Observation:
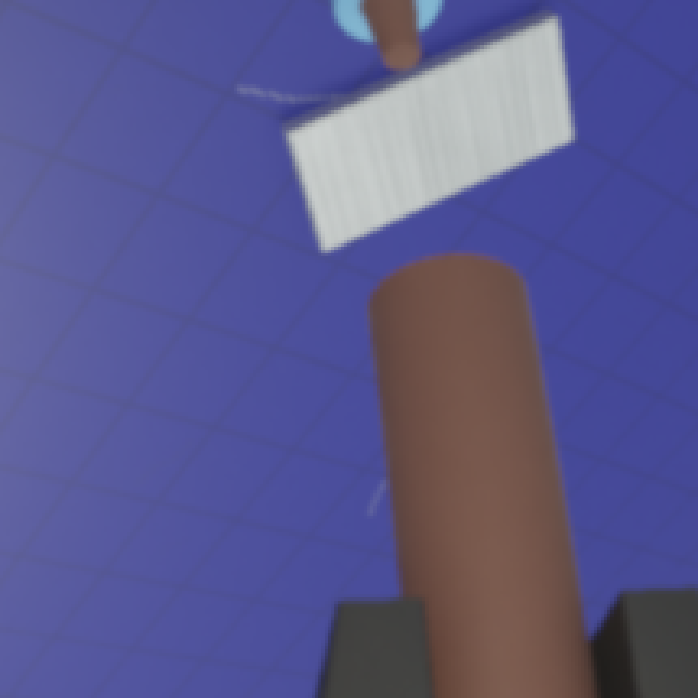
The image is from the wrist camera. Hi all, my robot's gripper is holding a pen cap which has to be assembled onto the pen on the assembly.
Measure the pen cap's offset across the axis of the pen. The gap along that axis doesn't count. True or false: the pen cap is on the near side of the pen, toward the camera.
False
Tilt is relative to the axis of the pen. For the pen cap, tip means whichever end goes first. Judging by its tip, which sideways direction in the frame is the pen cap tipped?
Right
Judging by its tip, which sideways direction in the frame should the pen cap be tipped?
Left
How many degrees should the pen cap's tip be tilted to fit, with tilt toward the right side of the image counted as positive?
-3°
